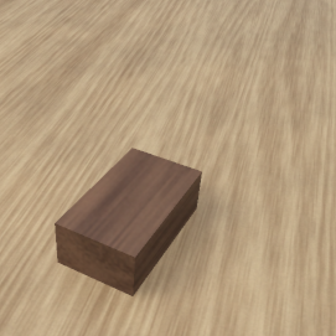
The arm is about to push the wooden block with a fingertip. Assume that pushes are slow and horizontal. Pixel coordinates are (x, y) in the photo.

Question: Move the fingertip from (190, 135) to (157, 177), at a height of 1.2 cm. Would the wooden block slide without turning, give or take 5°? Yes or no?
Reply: Yes
